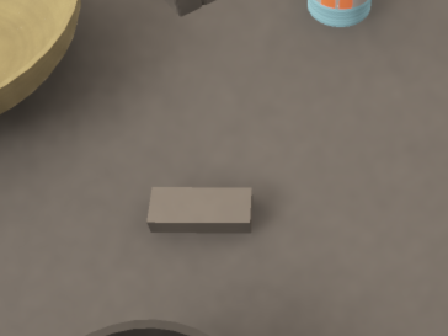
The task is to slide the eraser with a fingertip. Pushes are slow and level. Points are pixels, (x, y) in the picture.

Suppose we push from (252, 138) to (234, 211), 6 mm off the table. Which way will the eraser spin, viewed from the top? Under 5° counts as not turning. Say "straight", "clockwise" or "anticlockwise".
clockwise
